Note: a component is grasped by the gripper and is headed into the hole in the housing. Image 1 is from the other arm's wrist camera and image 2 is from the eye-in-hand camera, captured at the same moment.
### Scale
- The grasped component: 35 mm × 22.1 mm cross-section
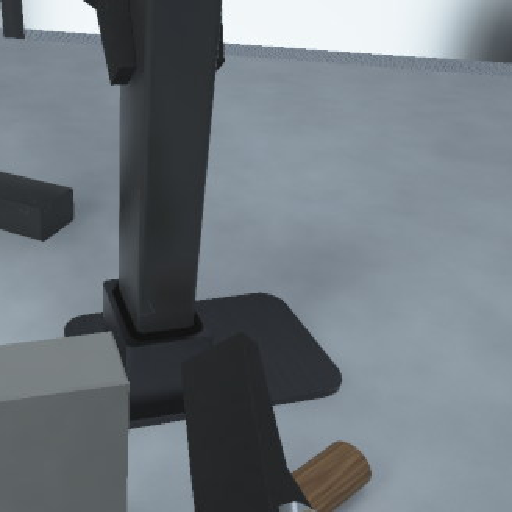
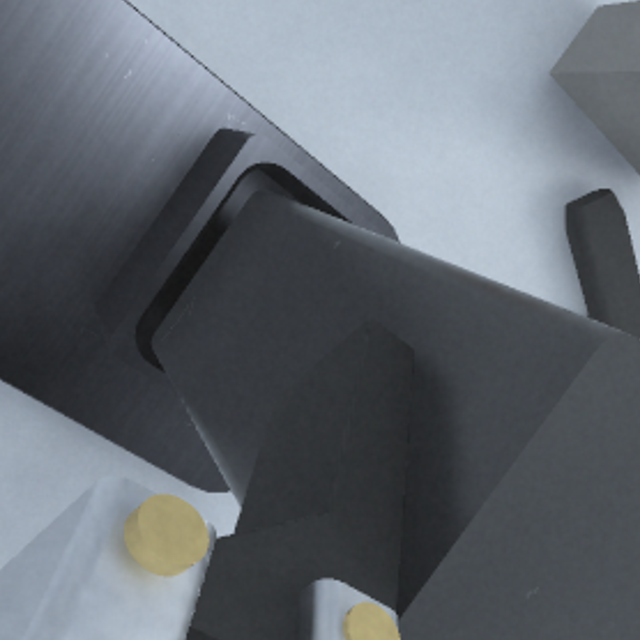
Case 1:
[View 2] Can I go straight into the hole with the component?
Yes. It's lined up and straight, so guide it straight in.
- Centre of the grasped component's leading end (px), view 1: (154, 304)
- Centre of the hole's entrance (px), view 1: (155, 306)
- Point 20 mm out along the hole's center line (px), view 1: (156, 262)
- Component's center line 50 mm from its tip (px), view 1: (159, 186)
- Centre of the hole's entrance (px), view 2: (258, 295)
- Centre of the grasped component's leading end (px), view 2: (253, 302)
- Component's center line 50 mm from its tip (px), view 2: (331, 370)
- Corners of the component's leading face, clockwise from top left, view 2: (259, 182), (356, 259), (248, 412), (144, 347)
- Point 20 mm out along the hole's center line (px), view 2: (284, 318)
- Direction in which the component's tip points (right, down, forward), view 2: [-0.41, -0.36, 0.84]
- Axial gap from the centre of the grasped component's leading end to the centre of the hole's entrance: 0.2 mm
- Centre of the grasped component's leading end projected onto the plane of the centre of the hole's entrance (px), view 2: (253, 301)
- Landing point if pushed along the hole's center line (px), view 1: (154, 304)
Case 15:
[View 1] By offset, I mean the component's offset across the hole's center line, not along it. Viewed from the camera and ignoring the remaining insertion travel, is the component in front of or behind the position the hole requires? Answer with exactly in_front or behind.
behind
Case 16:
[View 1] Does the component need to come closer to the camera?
Yes.
